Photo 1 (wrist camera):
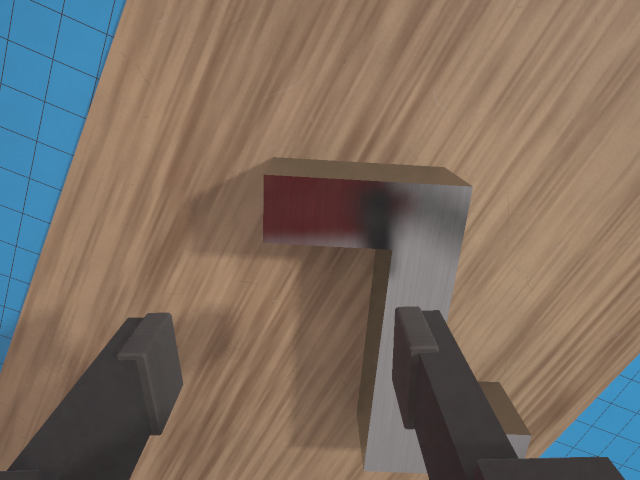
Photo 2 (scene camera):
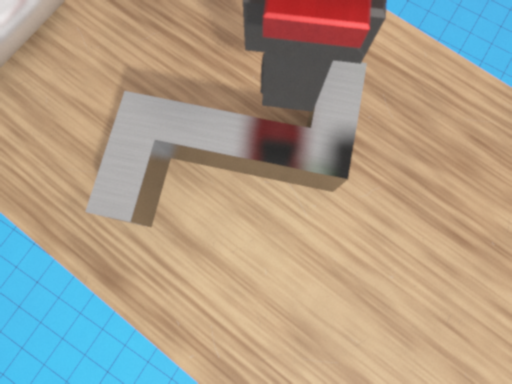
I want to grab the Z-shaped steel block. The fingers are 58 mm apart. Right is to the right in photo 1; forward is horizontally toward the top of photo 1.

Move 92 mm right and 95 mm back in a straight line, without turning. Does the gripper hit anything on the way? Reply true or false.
false
